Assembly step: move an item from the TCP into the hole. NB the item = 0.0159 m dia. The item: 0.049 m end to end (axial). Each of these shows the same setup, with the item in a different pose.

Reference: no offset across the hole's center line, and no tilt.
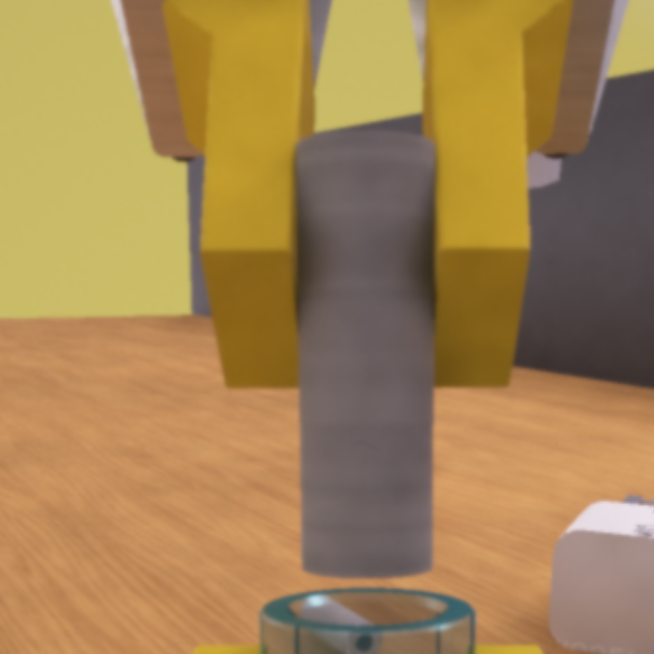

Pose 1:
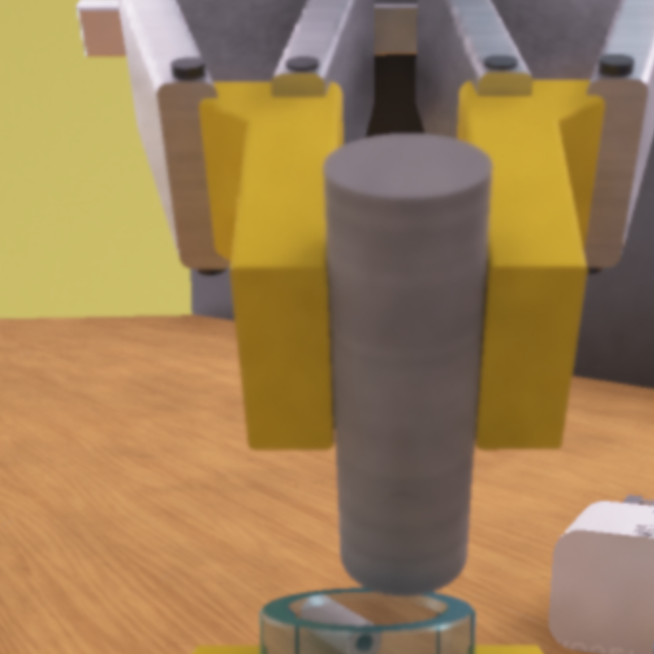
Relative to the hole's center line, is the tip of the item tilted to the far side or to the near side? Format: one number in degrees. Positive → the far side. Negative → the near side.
32
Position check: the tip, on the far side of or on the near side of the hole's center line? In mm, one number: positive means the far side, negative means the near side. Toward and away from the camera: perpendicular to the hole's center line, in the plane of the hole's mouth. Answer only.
3.9
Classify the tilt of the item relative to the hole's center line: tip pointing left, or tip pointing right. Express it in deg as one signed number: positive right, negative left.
0
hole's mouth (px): (367,607)
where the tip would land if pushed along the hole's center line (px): (403,600)

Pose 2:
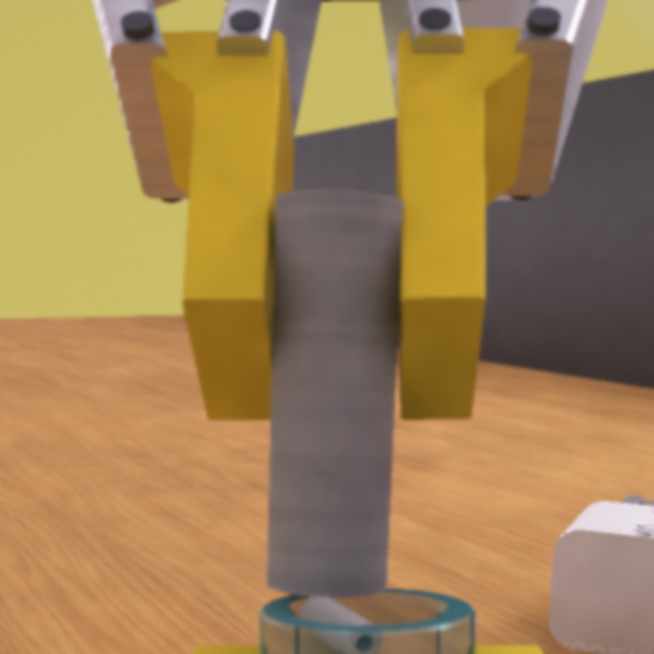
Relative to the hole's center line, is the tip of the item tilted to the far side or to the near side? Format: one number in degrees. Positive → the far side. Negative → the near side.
0
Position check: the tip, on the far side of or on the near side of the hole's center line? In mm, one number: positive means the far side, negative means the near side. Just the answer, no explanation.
10.4
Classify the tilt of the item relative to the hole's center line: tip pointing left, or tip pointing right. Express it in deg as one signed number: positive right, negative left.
-3
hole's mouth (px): (367,607)
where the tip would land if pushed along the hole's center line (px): (326,591)

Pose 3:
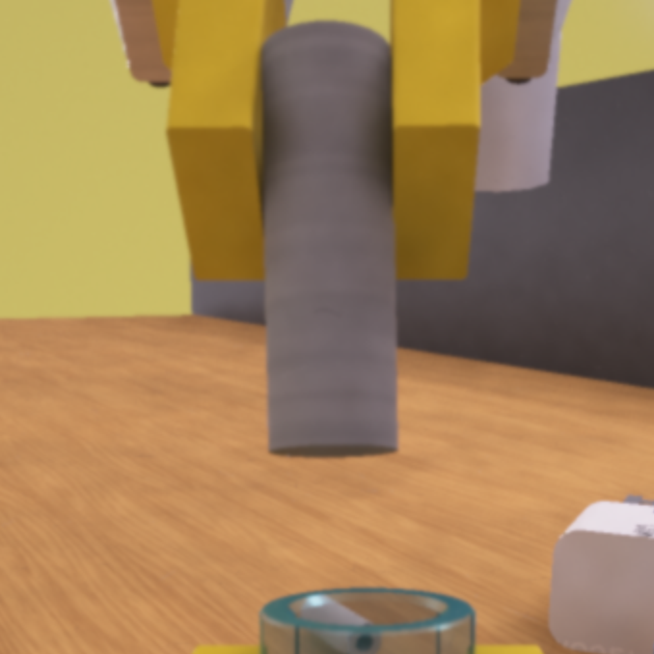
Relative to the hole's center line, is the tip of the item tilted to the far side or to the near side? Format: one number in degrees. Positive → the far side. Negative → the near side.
-10
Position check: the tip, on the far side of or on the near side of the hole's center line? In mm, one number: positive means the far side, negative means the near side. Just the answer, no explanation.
3.0
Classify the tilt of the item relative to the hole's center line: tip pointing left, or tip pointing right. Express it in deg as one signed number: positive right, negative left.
1
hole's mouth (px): (367,607)
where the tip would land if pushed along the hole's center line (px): (334,602)

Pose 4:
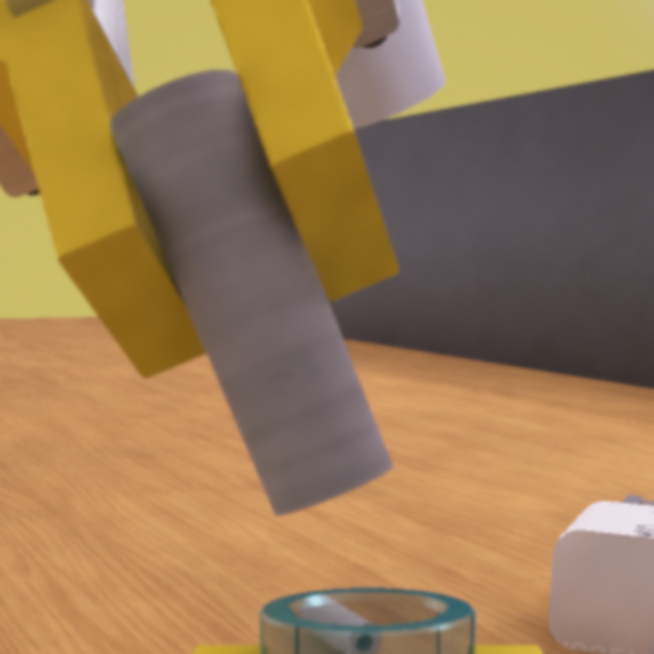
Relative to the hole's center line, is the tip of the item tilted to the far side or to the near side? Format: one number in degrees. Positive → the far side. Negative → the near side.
1
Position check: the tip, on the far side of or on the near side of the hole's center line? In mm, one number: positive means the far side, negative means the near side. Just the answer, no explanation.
3.8
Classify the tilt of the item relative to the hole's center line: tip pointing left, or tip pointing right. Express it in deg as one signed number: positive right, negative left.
22
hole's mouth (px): (367,607)
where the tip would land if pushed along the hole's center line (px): (335,601)

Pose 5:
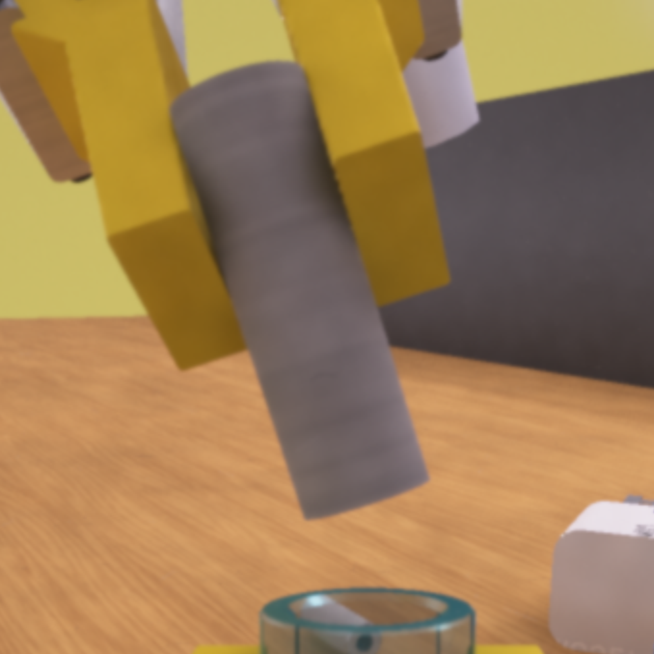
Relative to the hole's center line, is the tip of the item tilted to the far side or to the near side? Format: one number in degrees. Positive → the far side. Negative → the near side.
0
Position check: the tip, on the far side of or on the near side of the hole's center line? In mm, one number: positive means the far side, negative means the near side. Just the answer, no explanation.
0.1
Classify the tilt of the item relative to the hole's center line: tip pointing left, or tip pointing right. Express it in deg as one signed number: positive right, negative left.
18
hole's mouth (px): (367,607)
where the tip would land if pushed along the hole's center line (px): (367,607)
